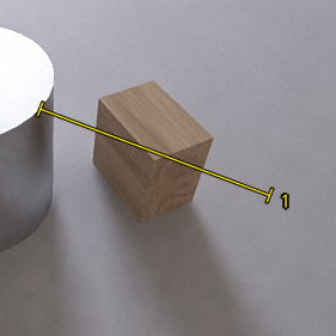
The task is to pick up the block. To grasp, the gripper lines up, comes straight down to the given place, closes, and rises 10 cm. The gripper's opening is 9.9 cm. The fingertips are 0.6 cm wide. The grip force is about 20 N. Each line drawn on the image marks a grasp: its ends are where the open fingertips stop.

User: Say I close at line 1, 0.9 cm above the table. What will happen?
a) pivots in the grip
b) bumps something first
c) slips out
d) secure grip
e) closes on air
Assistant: c
